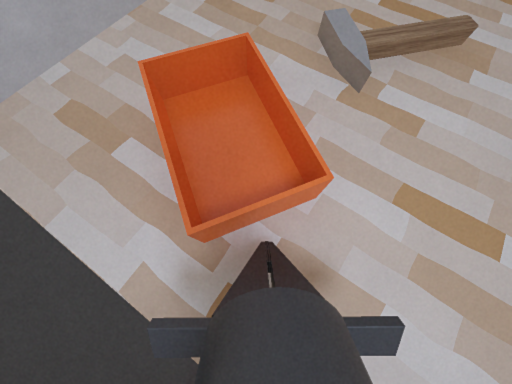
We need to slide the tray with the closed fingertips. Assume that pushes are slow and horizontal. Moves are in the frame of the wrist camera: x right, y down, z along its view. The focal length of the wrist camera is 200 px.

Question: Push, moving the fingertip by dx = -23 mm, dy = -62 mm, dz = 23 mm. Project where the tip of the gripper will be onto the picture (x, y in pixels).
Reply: (241, 175)

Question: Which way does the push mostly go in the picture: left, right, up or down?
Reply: up

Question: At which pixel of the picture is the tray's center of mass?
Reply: (228, 135)

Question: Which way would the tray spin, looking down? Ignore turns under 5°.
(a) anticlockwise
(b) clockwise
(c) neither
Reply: c

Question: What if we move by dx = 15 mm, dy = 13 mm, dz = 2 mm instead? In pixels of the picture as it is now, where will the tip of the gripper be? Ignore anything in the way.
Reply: (283, 259)

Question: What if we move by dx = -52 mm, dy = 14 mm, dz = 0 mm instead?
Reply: (205, 262)
